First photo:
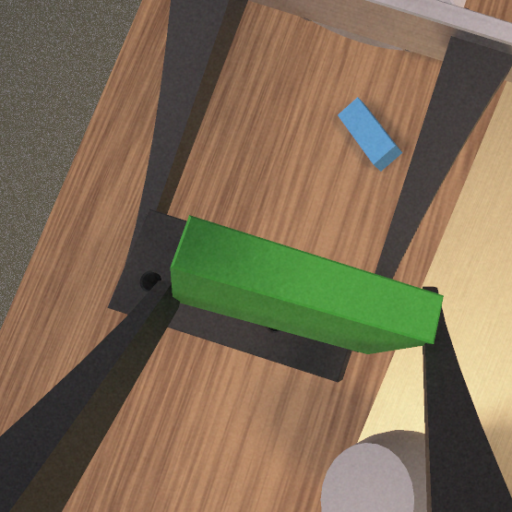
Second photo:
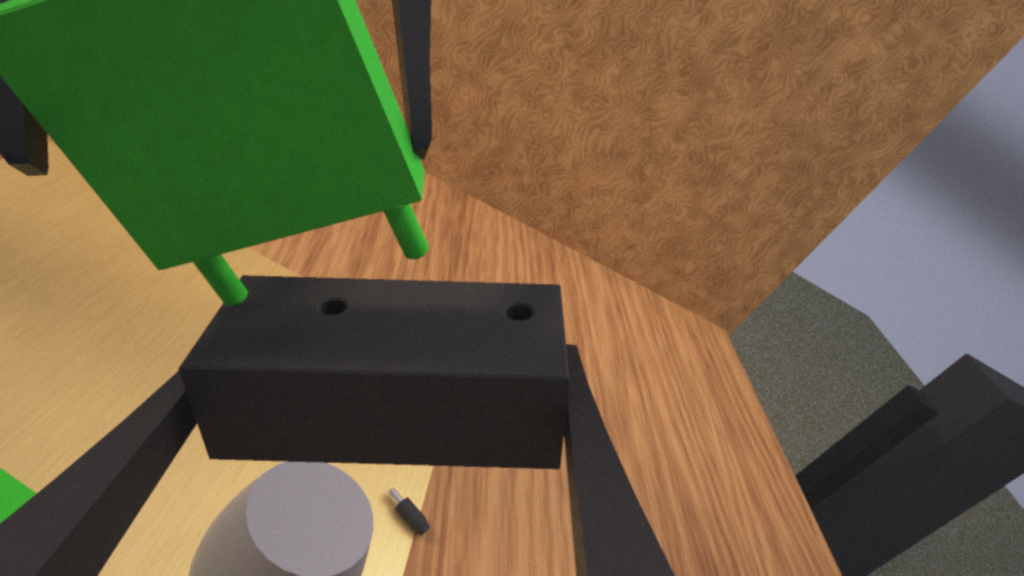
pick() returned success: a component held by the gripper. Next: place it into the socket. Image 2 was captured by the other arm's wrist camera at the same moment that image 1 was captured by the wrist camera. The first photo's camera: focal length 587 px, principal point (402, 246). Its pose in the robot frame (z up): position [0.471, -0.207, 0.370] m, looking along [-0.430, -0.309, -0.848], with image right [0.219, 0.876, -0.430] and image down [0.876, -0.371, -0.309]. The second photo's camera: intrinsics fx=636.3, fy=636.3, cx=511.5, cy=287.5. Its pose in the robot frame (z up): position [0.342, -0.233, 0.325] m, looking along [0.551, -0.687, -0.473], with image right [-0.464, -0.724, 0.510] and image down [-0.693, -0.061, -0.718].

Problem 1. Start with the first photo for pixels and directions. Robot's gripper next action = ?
Swing the component's back end 18° left, pivoting on its leading end. Twist it 4° clockwise, as seen from its back end. Move the component 16.0 mm left and 4.0 mm up in the image. Then guide it straight in.
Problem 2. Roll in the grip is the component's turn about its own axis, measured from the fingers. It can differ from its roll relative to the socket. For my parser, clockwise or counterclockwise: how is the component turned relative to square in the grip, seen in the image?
clockwise
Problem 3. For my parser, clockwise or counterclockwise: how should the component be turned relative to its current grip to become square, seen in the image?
counterclockwise
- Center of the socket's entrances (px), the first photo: (213, 301)
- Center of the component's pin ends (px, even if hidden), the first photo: (272, 315)
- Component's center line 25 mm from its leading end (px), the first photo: (290, 302)
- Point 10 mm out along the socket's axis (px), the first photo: (201, 297)
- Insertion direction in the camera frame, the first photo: [-0.04, 0.19, 0.98]
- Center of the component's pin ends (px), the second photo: (326, 277)
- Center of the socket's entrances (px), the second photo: (425, 308)
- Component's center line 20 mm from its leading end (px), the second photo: (267, 178)
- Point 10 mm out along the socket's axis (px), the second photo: (423, 260)
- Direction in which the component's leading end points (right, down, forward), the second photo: [0.26, 0.73, 0.63]
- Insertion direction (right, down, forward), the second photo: [-0.03, 0.83, 0.55]
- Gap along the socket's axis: 6.6 mm
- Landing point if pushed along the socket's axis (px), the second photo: (331, 308)
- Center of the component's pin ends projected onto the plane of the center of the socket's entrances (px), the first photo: (277, 317)
